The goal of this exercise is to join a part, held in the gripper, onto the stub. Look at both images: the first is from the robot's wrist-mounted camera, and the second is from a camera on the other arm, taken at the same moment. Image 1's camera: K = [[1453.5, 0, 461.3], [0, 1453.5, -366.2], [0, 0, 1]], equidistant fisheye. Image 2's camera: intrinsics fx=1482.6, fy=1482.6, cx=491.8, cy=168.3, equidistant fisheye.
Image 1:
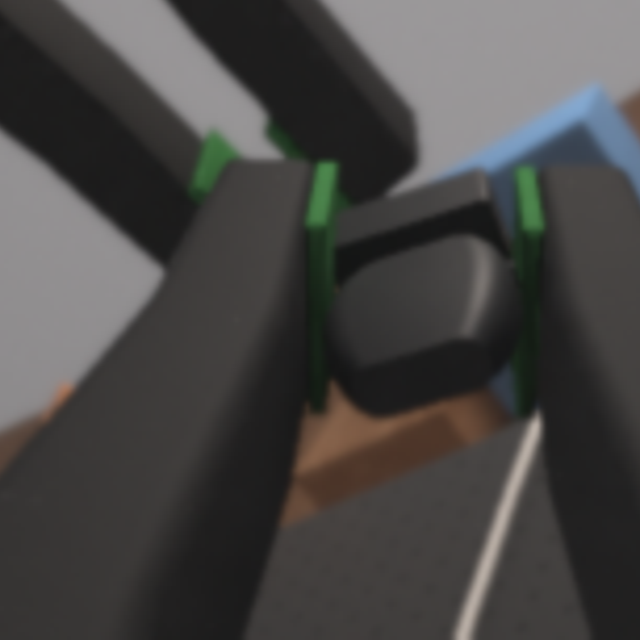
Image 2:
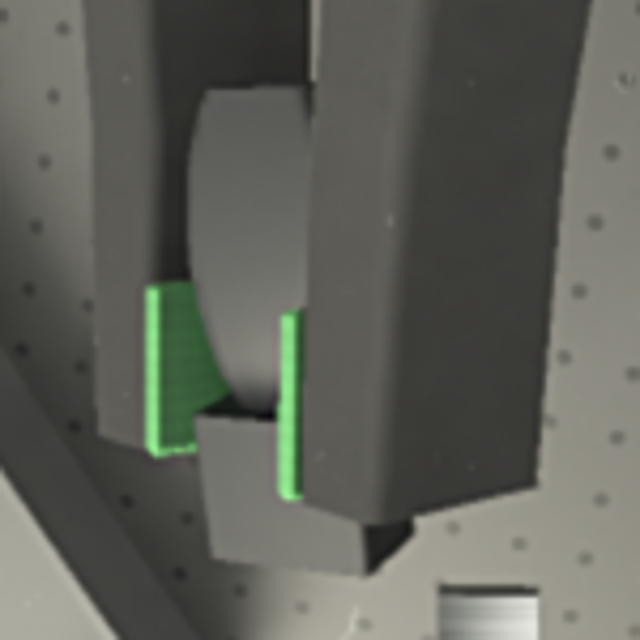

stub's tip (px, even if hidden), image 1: (280, 278)
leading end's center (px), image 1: (424, 232)
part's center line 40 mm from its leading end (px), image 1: (422, 365)
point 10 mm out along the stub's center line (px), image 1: (265, 309)
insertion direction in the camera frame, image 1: [0.03, 0.10, 0.99]
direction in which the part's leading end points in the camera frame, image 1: [-0.02, 0.13, 0.99]
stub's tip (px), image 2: (488, 590)
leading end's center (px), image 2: (314, 547)
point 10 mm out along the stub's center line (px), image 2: (486, 488)
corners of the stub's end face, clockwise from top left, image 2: (439, 583), (539, 585), (538, 597), (436, 595)
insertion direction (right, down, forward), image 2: [0.01, 0.99, 0.16]
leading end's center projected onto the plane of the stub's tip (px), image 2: (315, 565)
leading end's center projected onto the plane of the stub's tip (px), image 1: (425, 227)

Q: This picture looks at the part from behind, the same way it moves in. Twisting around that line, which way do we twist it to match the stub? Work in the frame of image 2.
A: Counterclockwise.

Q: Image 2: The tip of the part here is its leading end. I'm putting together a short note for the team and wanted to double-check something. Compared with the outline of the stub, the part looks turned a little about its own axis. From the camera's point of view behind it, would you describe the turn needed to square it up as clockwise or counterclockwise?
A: Counterclockwise

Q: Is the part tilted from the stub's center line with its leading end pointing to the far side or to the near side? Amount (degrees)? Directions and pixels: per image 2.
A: near side, 1°

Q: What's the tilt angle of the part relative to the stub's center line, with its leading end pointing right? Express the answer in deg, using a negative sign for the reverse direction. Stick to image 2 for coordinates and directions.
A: 3

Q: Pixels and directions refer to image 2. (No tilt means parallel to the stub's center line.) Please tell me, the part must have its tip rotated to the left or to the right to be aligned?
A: To the left.

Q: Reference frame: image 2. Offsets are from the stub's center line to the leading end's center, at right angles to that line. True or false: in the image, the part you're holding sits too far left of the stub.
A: True

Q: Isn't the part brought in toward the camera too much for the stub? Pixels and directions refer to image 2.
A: No

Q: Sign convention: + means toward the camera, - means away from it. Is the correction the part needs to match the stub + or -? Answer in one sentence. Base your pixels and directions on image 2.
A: The correction is +.

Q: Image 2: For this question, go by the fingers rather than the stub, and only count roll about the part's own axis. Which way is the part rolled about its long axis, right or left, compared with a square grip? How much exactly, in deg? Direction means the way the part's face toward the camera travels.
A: right, 21°
